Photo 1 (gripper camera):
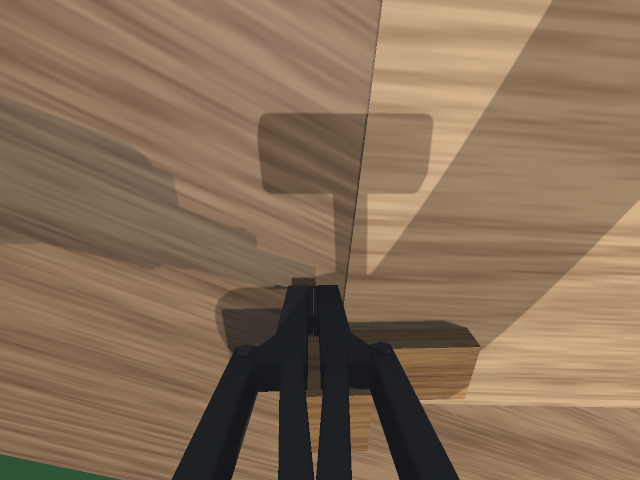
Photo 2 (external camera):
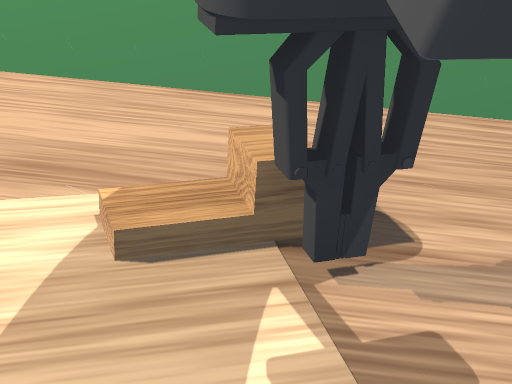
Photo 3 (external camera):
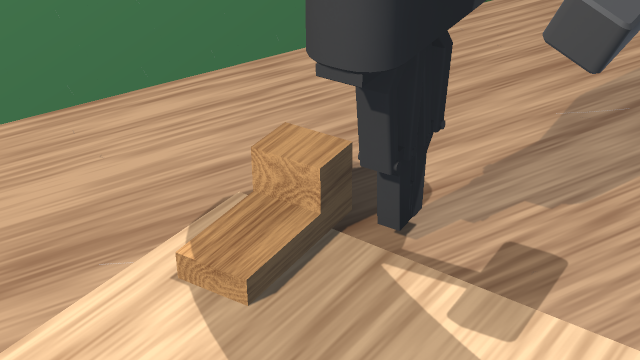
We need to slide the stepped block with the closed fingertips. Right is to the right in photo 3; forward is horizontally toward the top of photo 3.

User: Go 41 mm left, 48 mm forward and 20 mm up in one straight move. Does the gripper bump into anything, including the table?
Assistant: Yes.
